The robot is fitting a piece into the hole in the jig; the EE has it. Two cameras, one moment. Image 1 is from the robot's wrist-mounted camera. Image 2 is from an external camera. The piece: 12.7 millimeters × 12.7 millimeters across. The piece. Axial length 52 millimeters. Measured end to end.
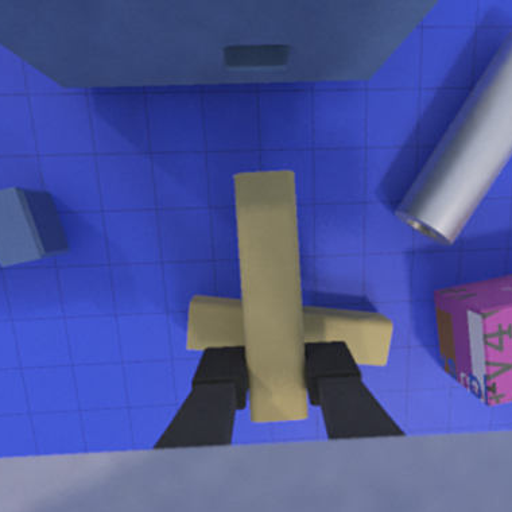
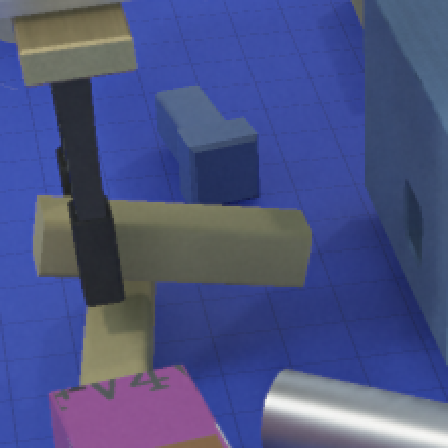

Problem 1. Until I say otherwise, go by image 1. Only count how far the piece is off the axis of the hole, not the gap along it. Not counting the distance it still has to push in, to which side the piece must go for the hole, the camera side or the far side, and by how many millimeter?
To the camera side, 3 mm.
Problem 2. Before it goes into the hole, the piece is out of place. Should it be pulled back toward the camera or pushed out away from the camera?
Pulled back
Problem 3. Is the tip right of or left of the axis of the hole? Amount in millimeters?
0 mm
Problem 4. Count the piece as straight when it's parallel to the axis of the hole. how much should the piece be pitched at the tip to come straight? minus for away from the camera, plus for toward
+11°
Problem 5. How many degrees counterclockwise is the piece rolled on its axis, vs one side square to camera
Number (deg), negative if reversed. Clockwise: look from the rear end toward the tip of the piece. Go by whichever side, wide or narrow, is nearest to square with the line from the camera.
0
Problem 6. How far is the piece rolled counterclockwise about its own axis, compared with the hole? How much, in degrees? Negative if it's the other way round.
3
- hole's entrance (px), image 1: (257, 59)
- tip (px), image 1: (264, 180)
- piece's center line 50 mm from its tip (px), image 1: (278, 402)
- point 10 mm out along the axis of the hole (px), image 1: (260, 113)
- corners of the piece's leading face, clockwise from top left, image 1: (233, 173), (294, 169), (291, 186), (238, 189)
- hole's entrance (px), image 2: (413, 223)
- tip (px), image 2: (301, 248)
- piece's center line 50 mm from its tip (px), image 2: (50, 236)
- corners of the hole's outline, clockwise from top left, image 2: (405, 178), (421, 210), (420, 268), (405, 235)
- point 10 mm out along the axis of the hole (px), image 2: (364, 229)
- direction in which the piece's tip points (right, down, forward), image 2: [0.95, 0.01, 0.31]
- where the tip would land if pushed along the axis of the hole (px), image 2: (413, 235)
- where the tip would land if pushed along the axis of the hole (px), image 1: (258, 63)
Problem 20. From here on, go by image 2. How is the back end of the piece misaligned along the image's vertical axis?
Tilted up
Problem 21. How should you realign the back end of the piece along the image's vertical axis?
Tilt it down
